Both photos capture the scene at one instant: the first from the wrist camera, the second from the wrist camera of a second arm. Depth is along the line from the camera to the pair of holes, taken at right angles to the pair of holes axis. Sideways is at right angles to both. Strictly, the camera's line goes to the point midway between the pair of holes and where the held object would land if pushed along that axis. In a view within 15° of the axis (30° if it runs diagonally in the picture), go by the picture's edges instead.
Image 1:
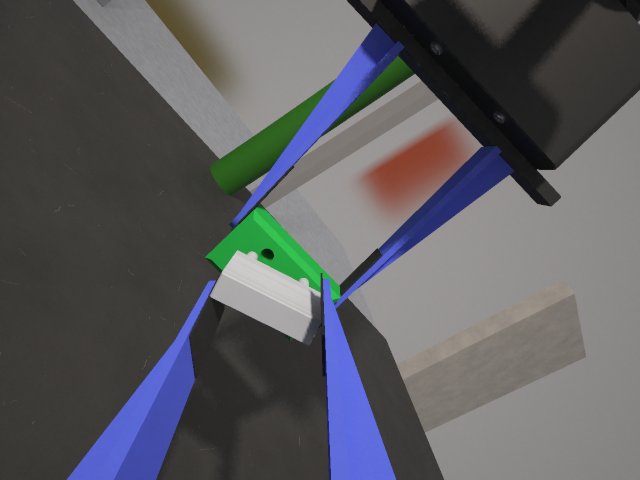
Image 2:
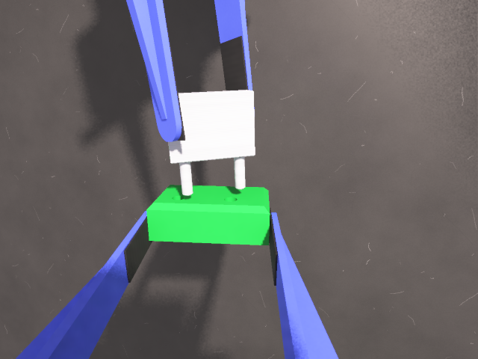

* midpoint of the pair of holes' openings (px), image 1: [286, 275]
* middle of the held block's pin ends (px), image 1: [278, 269]
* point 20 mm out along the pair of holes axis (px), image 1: [280, 292]
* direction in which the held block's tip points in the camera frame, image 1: [-0.01, -0.22, 0.97]
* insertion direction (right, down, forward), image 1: [0.04, -0.22, 0.98]
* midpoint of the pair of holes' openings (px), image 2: [204, 198]
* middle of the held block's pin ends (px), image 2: [214, 191]
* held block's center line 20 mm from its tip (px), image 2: [211, 144]
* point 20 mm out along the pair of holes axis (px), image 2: [203, 152]
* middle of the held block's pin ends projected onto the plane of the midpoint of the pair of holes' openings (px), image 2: [214, 199]
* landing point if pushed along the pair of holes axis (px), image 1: [279, 267]

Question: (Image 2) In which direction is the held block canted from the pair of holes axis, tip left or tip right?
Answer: right

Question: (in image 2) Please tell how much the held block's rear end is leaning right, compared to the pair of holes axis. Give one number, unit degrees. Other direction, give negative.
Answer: -2

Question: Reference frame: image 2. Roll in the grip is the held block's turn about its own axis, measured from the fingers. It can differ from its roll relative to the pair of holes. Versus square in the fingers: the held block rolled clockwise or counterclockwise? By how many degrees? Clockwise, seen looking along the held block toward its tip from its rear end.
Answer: 29 degrees clockwise

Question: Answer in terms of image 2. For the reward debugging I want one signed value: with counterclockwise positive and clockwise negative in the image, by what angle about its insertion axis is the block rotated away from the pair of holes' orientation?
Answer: 18°

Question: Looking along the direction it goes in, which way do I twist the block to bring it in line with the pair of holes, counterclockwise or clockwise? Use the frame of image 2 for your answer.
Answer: Twist it 18° clockwise.

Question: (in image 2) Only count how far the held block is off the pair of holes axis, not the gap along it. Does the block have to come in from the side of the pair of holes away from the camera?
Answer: No

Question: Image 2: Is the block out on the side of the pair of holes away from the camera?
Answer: No

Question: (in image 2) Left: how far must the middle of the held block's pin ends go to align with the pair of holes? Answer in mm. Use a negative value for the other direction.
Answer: +4

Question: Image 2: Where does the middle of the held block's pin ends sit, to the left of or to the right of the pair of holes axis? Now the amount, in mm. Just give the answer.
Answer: 4 mm right

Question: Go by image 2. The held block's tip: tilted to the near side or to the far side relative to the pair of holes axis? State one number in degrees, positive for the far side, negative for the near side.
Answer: +1
